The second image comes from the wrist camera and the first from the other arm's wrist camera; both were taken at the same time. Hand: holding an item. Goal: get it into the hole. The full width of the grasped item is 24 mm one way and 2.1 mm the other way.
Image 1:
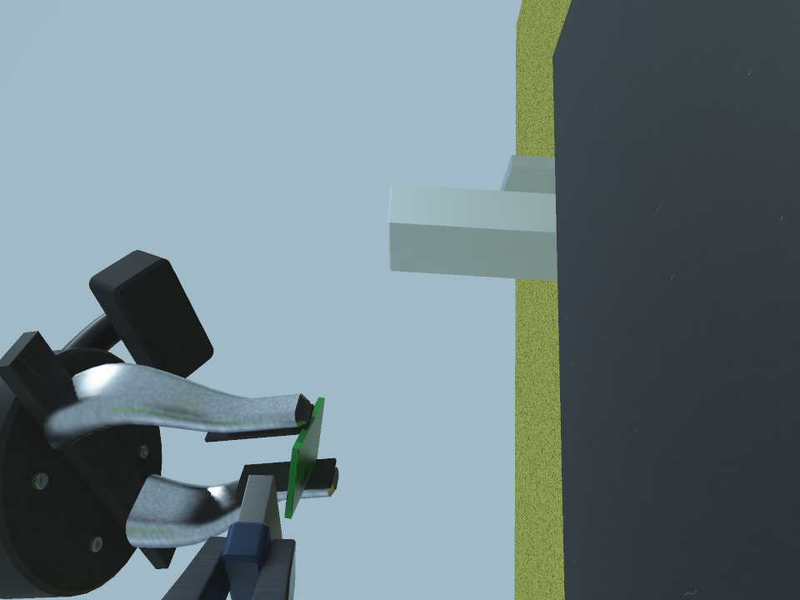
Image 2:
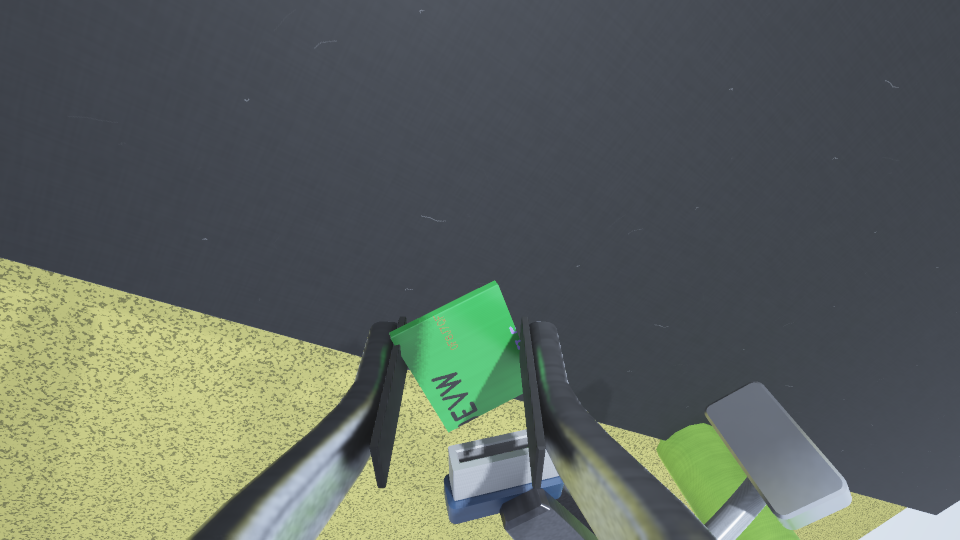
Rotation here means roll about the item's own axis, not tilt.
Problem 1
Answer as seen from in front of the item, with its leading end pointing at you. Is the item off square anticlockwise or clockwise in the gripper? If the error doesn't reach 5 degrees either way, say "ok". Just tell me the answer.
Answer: Clockwise
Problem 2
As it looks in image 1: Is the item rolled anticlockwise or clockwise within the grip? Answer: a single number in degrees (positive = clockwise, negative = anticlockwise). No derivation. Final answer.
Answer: 19.2
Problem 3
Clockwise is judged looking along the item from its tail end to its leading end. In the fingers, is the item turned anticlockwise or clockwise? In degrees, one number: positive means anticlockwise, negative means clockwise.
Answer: 19.2
